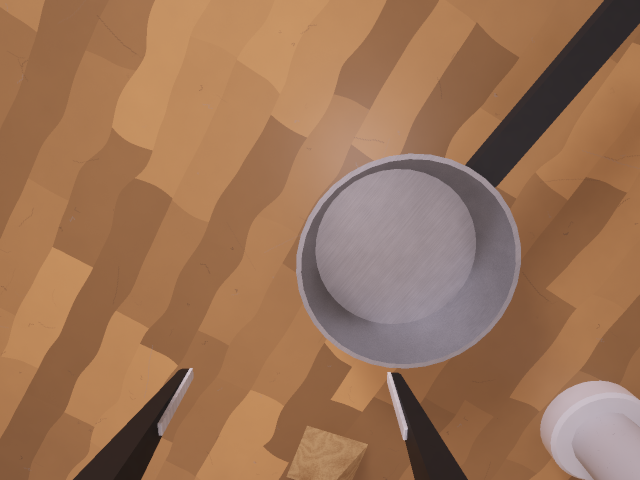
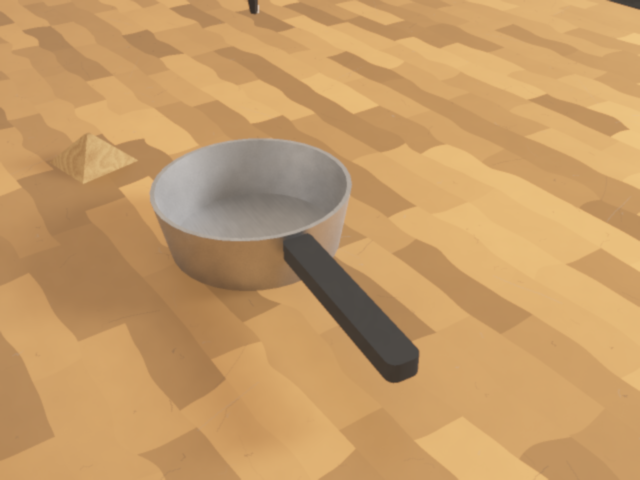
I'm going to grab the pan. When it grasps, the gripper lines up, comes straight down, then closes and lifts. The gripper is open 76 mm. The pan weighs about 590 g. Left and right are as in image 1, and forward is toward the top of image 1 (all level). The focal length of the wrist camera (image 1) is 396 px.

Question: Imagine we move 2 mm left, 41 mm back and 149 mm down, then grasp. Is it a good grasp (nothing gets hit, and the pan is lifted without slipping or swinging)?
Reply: No.

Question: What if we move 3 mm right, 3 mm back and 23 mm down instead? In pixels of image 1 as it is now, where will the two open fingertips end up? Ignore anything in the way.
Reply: [215, 351] and [384, 354]

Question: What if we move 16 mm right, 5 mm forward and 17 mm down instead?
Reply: [242, 339] and [418, 342]

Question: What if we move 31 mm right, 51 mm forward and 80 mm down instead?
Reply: [285, 210] and [421, 213]

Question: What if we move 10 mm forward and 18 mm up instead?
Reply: [175, 375] and [396, 379]

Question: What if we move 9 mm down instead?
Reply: [200, 359] and [383, 363]

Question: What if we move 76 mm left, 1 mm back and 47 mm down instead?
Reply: [73, 321] and [223, 324]
